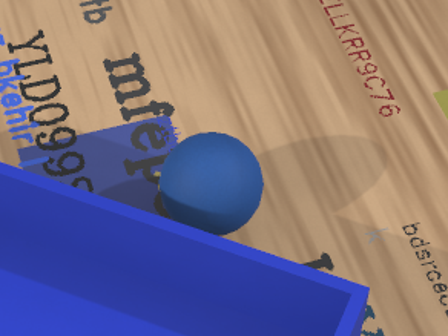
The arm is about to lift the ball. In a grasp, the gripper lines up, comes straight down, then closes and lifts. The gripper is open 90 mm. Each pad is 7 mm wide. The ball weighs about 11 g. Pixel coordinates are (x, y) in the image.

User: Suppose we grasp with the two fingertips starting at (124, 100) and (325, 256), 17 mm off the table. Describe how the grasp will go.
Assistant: It's held firmly, and lifts cleanly.
